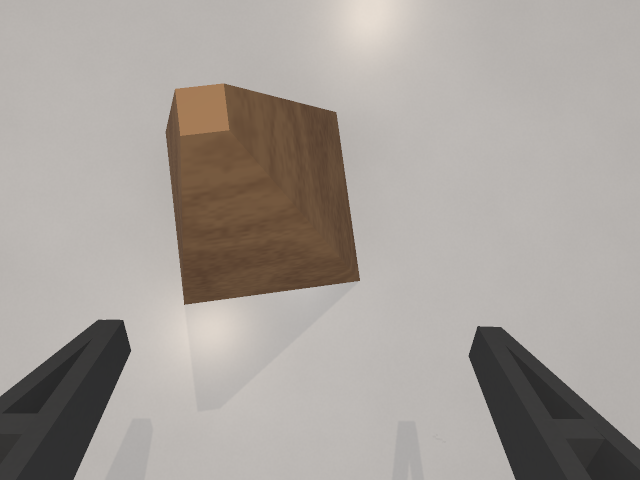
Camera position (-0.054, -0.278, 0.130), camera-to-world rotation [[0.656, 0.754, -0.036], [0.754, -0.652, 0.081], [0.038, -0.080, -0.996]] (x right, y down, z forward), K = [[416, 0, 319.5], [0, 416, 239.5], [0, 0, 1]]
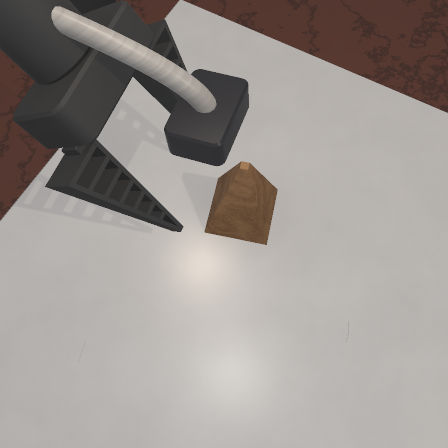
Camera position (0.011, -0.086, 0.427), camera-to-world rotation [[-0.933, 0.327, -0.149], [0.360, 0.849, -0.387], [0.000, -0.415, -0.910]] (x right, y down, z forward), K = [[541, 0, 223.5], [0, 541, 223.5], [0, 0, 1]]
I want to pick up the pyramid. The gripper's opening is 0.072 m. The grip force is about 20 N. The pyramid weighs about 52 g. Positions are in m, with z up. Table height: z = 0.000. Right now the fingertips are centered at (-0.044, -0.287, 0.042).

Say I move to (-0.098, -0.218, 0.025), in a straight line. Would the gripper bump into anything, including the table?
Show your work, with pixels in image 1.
Path of the gripper's tip: (302, 338) to (363, 0)
Height above the table: 0.042 m to 0.025 m
After 0.036 m, a finger hits the pyramid at (176, 194).
Answer: Yes

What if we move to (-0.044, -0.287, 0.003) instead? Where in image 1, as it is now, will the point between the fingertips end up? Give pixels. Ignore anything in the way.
(303, 318)
